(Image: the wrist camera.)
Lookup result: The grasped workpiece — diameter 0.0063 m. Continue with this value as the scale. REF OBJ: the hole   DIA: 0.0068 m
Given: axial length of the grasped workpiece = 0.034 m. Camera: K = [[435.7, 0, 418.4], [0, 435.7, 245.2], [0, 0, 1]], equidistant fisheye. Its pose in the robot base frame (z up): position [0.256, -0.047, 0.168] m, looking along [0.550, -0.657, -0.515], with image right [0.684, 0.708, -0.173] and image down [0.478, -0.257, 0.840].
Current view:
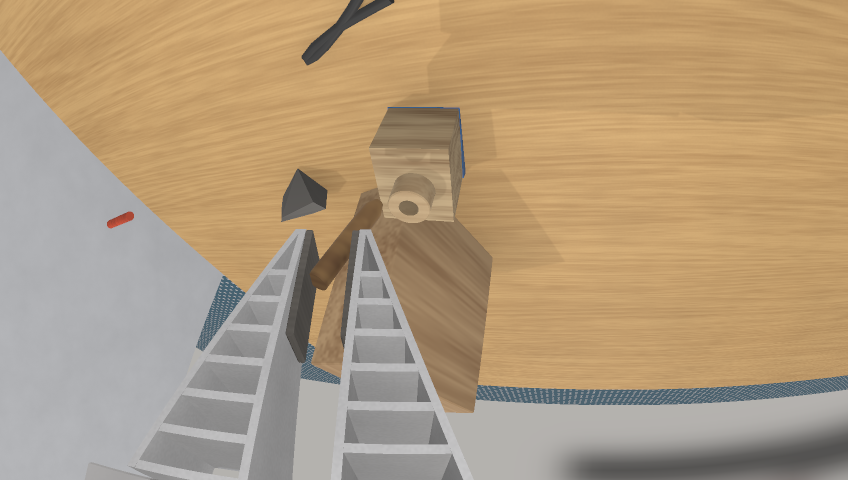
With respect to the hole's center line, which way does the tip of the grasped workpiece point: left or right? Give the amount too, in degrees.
14° right

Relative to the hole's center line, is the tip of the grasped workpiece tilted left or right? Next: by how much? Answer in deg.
14° right

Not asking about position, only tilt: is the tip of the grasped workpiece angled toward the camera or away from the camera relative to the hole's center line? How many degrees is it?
4° toward

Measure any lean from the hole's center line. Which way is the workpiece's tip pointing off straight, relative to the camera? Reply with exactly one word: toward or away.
toward

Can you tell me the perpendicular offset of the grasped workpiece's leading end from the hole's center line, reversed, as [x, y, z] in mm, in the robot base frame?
[11.4, 0.1, 1.6]

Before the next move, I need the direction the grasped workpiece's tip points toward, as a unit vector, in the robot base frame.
[0.30, 0.09, -0.95]

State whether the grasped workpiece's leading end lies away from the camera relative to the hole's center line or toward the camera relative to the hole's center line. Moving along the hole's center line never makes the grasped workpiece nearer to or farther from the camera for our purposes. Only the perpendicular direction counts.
toward

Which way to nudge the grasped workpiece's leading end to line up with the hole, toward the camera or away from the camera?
away

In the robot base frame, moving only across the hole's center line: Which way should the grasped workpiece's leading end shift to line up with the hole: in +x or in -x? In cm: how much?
1.14 cm +x
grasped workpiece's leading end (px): (377, 203)
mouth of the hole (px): (408, 208)
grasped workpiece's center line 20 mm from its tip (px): (343, 247)
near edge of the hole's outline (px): (411, 201)
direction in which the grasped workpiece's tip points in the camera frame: [0.43, -0.68, 0.60]
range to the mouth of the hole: 14.5 cm
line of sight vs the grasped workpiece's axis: 52°
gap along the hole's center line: 0.84 cm
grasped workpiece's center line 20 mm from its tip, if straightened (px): (359, 251)
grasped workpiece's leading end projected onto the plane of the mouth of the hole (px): (384, 185)
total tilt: 14°
